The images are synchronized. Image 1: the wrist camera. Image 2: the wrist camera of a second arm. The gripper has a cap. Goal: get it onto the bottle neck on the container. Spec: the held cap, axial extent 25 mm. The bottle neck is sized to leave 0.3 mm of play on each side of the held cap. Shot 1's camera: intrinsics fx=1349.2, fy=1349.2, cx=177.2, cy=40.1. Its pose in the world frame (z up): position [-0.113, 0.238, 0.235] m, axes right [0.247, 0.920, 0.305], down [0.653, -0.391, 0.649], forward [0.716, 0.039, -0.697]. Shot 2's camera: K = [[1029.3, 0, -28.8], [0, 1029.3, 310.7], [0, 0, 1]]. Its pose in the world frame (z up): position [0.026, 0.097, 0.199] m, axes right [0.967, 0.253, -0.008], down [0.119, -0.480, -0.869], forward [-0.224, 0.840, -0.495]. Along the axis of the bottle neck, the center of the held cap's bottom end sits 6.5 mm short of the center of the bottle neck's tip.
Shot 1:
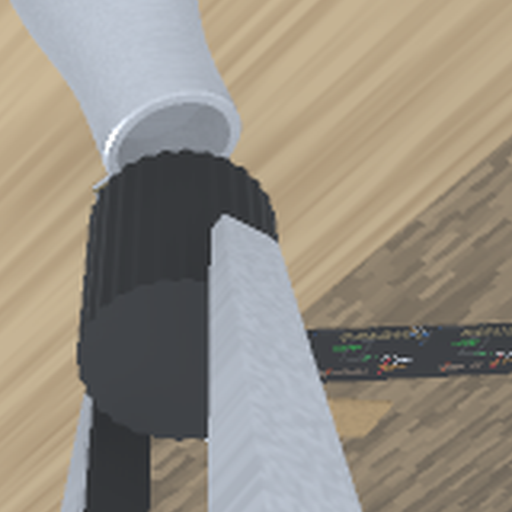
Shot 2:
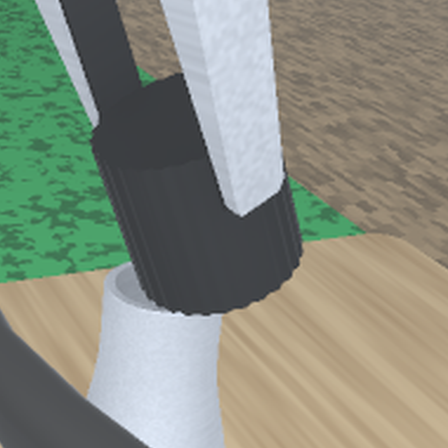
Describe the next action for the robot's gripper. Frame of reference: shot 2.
Swing the cap's tail end 18 degrees right and 13 degrees to the far side, pivoting on its leading end. Move the cap 7.6 mm left and 3.3 mm to the far side. Then push it straight on.
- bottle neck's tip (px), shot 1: (174, 145)
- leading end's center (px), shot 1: (182, 227)
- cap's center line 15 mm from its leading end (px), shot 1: (183, 304)
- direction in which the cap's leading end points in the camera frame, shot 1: [0.00, -0.48, 0.87]
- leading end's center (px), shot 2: (219, 260)
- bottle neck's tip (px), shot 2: (164, 284)
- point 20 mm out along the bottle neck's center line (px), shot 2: (176, 161)
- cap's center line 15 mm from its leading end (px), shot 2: (194, 177)
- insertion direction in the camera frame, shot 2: [0.01, 0.87, 0.49]
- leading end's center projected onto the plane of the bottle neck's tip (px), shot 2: (214, 299)
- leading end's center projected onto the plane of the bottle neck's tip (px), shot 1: (167, 190)
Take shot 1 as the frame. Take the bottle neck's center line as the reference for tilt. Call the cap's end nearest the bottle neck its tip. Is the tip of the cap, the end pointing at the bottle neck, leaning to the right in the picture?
Yes
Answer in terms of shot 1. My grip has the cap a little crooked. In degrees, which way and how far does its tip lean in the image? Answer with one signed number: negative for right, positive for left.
-13°
